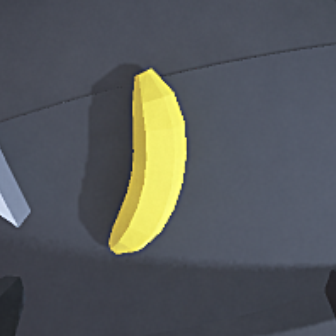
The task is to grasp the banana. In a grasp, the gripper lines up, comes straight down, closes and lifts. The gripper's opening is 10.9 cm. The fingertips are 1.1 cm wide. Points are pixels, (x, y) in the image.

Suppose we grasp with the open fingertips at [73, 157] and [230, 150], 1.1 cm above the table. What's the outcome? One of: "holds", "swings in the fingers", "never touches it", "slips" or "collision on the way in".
holds
